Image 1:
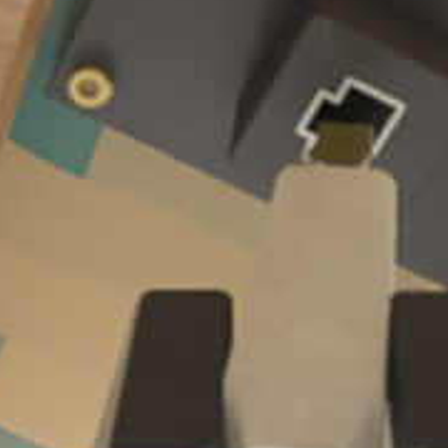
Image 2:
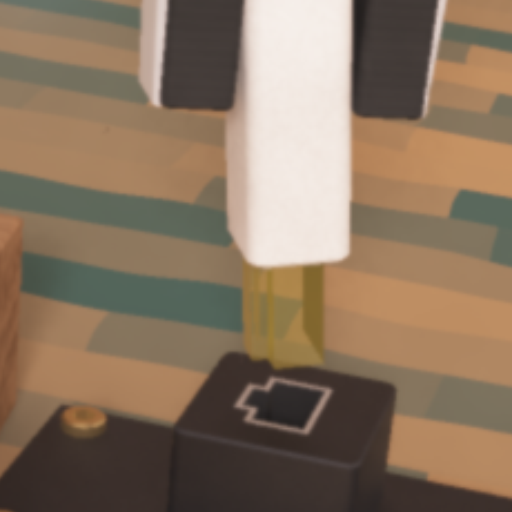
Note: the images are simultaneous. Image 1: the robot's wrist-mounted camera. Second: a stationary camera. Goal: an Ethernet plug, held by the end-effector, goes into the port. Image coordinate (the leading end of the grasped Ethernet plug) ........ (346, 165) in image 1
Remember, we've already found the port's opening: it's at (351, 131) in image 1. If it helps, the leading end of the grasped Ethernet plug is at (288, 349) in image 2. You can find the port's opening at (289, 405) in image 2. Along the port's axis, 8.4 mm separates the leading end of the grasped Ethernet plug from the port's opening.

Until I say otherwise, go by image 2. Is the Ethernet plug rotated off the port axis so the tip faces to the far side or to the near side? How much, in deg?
1 deg to the near side

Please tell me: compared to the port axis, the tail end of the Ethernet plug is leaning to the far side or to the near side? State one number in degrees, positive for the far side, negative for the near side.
1

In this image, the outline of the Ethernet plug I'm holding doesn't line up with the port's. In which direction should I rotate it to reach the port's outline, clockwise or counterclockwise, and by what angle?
Clockwise, 28°.

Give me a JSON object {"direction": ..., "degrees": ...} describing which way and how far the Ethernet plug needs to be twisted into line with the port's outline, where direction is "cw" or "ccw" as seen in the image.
{"direction": "cw", "degrees": 28}

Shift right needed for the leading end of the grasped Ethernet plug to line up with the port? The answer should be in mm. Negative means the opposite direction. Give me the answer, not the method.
1

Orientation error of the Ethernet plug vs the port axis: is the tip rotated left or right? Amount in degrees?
6 deg right

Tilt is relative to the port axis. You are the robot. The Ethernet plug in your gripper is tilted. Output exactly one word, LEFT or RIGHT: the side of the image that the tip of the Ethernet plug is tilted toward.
RIGHT
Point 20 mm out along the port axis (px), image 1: (355, 216)
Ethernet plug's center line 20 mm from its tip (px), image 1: (332, 252)
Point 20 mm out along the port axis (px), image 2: (303, 269)
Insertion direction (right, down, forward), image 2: [-0.13, 0.89, 0.43]
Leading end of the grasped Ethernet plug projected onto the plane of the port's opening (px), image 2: (282, 405)
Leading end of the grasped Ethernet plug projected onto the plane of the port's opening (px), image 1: (345, 132)

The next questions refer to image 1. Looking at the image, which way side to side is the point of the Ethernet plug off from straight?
Right
